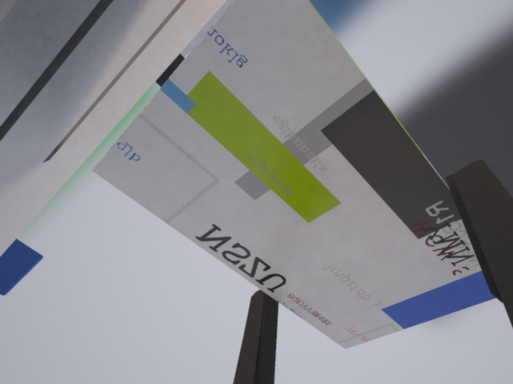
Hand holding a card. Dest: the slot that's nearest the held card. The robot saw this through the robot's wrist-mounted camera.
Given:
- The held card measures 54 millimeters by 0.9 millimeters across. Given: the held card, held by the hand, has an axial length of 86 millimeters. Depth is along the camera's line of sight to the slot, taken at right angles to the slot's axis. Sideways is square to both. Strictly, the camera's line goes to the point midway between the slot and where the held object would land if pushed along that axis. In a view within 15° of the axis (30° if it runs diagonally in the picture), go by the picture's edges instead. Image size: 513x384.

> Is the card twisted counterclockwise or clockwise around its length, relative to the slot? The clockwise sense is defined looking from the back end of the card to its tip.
Counterclockwise
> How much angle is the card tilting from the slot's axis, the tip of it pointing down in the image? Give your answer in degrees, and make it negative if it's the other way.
2
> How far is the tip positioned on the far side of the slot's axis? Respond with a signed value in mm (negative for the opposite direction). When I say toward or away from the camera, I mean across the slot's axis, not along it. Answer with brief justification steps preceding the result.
Tip at (162, 85), slot at (138, 52)
Gap along the axis ≈ 6.9 mm
Pushed straight in, it lands at (127, 51)
Its miss has a component of 8.8 px closer to the camera
Scale that way ≈ 1.54 px/mm
Offset = 8.8 / 1.54 = 5.7 mm
=> -5.7
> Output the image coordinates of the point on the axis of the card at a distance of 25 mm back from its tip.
(267, 181)
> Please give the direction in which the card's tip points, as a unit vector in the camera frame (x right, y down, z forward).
[-0.67, -0.58, -0.47]
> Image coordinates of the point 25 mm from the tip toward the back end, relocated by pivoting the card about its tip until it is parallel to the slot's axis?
(267, 186)
